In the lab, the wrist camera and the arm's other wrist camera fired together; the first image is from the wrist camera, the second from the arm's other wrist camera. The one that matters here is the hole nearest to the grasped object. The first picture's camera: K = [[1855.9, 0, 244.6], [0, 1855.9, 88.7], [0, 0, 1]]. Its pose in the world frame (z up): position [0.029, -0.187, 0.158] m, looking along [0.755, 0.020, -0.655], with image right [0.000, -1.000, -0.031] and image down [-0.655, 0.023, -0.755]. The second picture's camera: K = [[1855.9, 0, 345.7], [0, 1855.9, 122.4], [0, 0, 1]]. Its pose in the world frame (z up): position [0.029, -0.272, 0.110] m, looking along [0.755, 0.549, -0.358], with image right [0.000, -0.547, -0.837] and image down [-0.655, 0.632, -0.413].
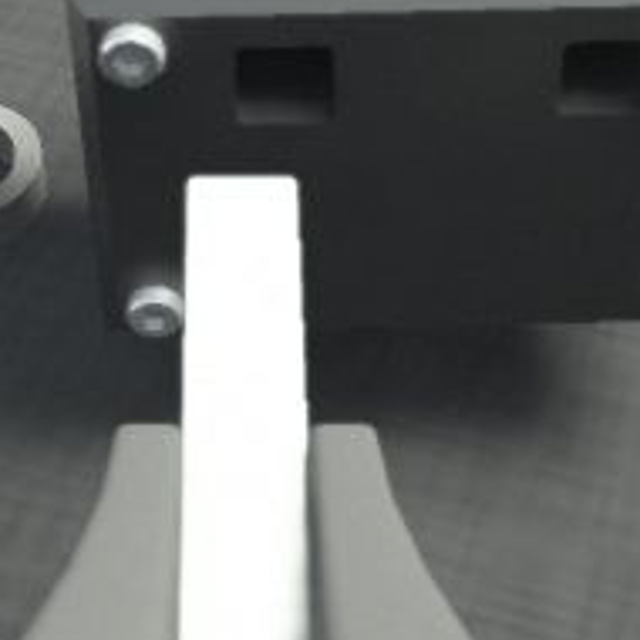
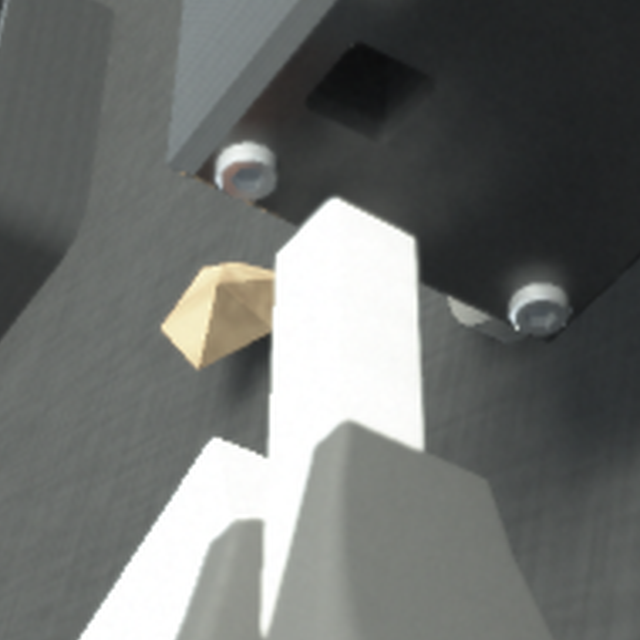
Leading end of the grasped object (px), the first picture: (241, 216)
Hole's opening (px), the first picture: (284, 85)
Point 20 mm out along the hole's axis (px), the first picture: (288, 250)
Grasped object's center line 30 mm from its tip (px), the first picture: (244, 524)
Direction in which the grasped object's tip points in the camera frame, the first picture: [-0.01, -0.65, 0.76]
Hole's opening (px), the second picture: (370, 93)
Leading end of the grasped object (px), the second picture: (346, 251)
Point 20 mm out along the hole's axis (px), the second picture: (373, 258)
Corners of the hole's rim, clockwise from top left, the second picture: (355, 38), (441, 82), (384, 146), (300, 105)
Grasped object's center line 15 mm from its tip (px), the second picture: (346, 392)
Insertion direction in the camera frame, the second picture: [0.00, -0.66, 0.76]
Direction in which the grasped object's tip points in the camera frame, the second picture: [0.00, -0.65, 0.76]
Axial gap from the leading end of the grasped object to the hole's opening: 16.1 mm
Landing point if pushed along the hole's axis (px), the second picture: (346, 121)
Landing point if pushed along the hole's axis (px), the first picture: (241, 86)

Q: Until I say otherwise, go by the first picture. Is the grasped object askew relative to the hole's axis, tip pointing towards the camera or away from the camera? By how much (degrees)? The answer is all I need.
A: Away, 0.3°

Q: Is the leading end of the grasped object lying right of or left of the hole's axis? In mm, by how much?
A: Left, 3.7 mm

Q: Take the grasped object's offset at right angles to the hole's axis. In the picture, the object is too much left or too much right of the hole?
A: Too much left

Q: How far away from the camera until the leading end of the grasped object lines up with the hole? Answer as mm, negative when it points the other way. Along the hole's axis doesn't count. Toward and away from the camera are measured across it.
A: 0.0

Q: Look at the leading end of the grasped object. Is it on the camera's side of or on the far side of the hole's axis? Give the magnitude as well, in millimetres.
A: 0.0 mm

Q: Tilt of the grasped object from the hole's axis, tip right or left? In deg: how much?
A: Left, 0.5°
